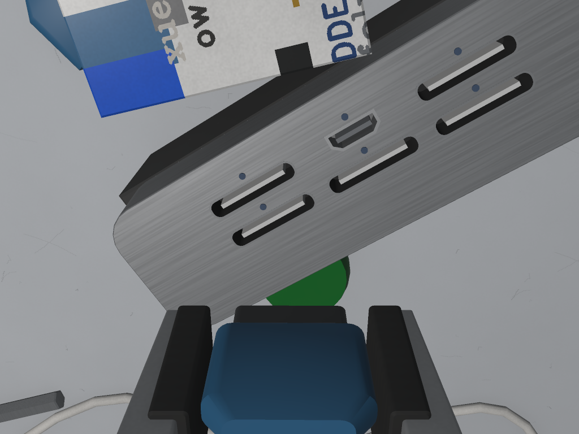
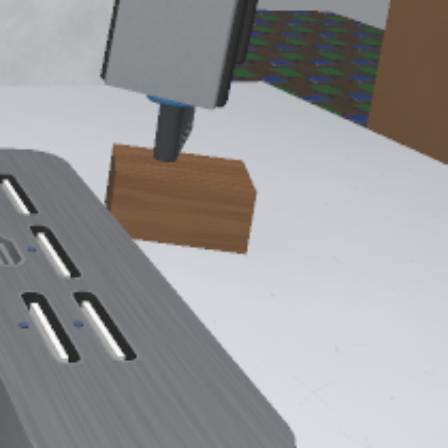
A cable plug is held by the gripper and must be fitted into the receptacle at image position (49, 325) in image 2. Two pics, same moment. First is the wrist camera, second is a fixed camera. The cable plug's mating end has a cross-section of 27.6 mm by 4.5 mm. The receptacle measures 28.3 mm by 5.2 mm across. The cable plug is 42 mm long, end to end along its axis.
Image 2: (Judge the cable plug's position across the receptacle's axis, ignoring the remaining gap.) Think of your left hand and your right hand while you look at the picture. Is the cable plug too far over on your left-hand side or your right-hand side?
It's too far over on the right-hand side.

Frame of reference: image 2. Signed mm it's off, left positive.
-19.2 mm

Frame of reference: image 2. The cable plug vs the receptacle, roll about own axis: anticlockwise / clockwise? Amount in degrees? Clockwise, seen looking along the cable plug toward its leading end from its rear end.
clockwise, 31.5 degrees

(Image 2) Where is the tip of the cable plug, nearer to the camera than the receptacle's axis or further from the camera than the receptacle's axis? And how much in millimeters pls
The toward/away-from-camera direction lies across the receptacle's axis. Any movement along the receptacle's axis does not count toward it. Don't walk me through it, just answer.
further, 9.6 mm

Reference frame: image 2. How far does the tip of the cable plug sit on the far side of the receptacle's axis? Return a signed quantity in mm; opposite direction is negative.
9.6

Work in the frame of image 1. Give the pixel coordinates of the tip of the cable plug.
(290, 312)

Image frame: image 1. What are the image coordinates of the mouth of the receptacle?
(252, 190)

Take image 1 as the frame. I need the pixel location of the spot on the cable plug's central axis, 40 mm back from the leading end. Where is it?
(288, 428)

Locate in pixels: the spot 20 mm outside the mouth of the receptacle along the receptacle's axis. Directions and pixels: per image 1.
(246, 218)

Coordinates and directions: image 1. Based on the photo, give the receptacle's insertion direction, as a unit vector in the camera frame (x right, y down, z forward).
[0.03, -0.41, 0.91]

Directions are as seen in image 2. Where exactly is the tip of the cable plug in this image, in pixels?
(173, 142)

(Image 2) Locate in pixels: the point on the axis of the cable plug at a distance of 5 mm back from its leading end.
(176, 118)

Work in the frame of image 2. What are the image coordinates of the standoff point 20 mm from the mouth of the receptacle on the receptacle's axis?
(62, 231)

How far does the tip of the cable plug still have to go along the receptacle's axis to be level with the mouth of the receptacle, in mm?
38.4 mm

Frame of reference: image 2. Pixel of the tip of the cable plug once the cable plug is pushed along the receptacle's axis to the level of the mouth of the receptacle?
(146, 319)

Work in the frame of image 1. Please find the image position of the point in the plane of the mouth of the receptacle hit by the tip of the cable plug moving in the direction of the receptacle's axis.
(293, 243)
